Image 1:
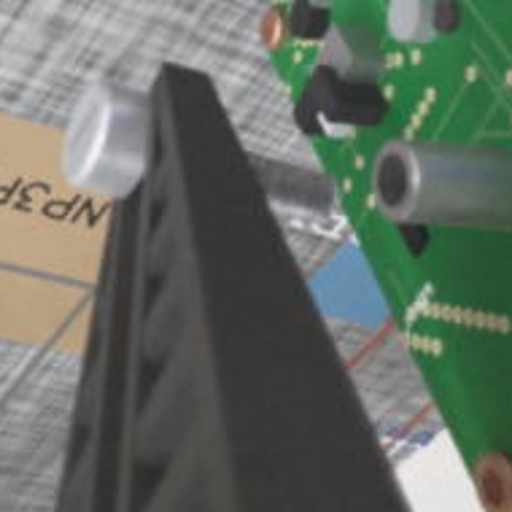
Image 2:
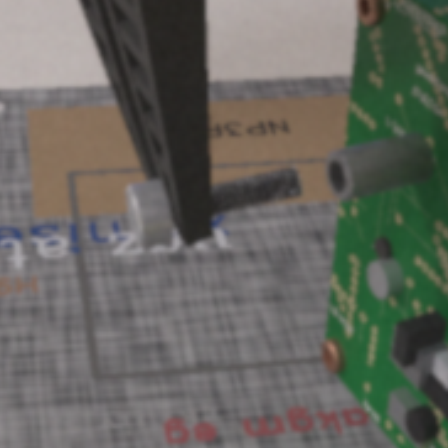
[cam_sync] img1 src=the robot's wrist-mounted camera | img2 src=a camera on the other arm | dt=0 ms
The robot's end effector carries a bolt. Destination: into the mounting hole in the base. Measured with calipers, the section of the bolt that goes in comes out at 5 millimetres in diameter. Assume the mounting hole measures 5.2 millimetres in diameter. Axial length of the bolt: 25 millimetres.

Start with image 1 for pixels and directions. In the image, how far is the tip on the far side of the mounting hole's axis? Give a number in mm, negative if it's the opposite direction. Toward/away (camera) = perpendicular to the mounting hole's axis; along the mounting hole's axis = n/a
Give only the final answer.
0

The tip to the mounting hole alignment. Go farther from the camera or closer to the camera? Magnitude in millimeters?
0 mm

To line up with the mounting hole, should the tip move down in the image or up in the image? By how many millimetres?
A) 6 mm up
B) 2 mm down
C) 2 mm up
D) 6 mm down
C

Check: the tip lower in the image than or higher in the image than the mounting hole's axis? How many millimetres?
2 mm lower
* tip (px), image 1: x=324, y=200
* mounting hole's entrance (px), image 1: x=392, y=179
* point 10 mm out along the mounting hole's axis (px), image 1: x=301, y=174
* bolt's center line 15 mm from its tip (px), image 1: x=184, y=159
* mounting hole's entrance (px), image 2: x=337, y=176
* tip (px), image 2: x=297, y=181
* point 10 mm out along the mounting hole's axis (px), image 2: x=278, y=190
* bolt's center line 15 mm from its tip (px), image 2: x=200, y=203
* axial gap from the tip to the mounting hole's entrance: 8 mm
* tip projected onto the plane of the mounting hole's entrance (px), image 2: x=342, y=170
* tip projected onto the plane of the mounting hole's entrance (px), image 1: x=393, y=203
